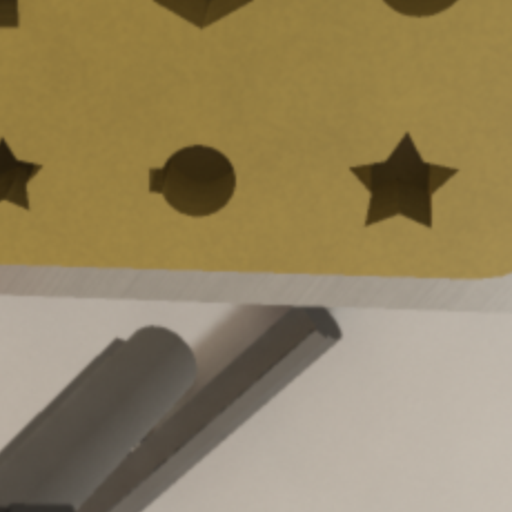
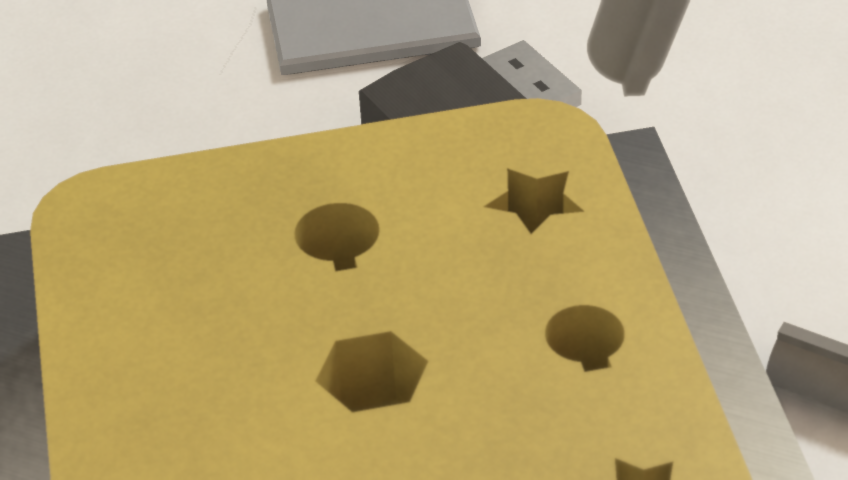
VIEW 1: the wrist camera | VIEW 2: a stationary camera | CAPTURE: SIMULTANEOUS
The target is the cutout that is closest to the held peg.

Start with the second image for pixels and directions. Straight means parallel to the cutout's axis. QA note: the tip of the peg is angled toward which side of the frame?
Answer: Left
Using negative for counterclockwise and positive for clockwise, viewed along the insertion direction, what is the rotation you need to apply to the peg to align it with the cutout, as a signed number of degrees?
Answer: -4.5°
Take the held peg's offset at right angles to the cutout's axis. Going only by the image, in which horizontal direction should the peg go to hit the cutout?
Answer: Leftward
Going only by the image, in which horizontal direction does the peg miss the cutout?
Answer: Rightward
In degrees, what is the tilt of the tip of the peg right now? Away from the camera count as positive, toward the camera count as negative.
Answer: +19.4°
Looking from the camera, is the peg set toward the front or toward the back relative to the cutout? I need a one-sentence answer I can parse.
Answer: It is set toward the back.
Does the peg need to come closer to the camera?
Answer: Yes.
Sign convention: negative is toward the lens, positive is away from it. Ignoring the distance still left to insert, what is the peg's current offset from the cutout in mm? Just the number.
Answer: 0.8
